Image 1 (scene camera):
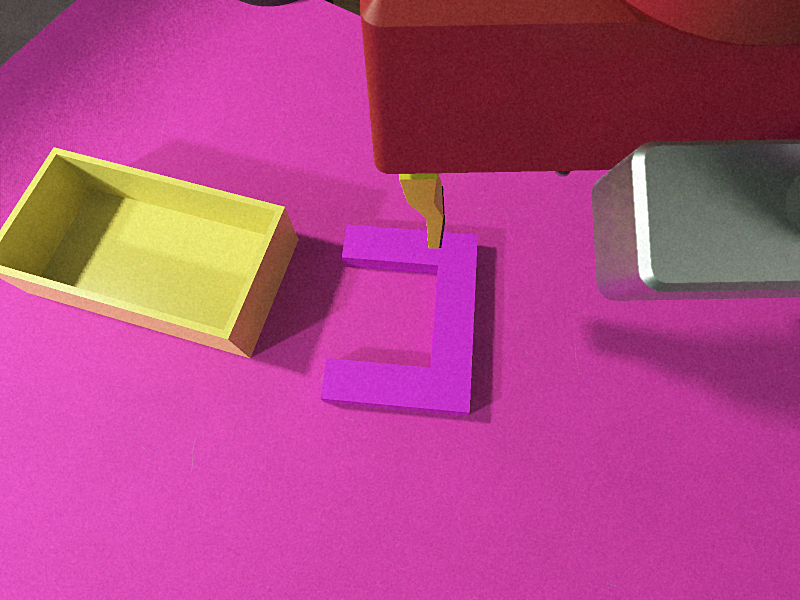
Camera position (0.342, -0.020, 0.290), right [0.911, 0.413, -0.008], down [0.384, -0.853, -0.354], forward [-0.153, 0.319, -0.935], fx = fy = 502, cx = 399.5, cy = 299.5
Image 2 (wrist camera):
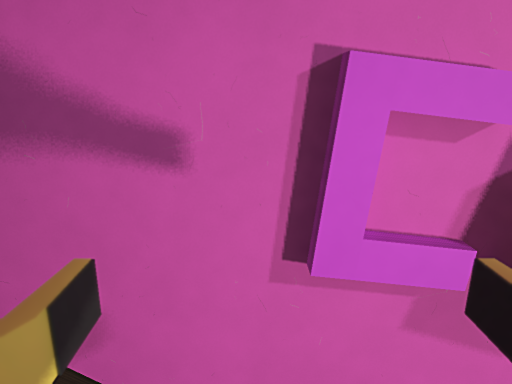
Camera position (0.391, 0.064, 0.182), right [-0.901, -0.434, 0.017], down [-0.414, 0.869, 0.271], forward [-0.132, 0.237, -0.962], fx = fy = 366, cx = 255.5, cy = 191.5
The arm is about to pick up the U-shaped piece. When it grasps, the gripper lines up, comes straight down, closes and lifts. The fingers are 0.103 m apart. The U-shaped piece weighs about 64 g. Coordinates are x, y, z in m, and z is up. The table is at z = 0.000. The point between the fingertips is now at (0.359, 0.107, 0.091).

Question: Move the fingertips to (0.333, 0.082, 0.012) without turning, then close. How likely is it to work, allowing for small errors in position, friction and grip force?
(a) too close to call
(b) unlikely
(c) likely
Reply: a
